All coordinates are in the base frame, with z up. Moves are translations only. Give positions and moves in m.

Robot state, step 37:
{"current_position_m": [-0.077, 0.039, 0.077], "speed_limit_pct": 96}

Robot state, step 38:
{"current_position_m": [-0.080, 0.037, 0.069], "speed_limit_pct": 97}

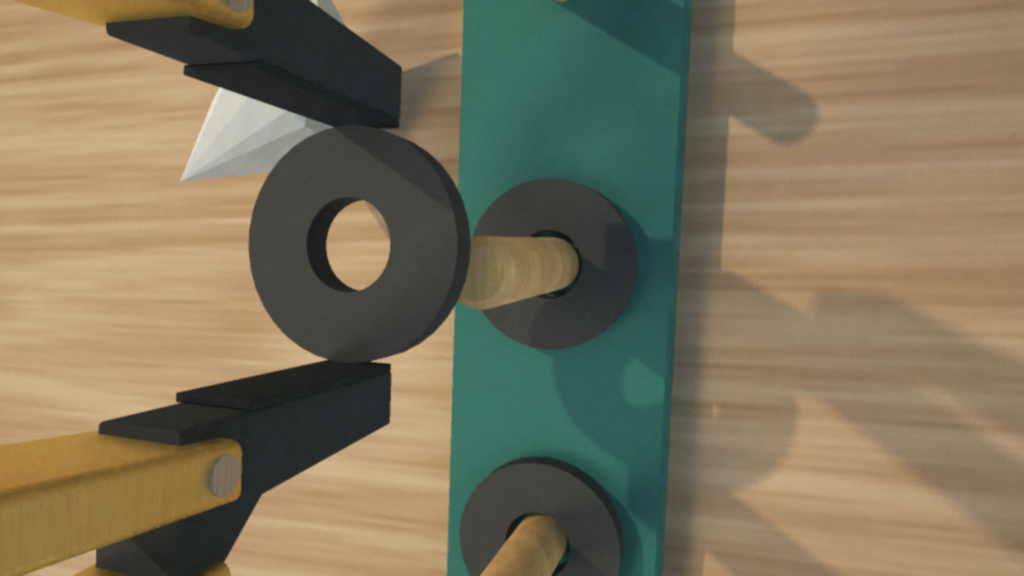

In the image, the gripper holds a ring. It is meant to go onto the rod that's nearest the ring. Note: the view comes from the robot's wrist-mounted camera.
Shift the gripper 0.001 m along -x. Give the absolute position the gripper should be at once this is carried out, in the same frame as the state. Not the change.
[-0.081, 0.037, 0.069]
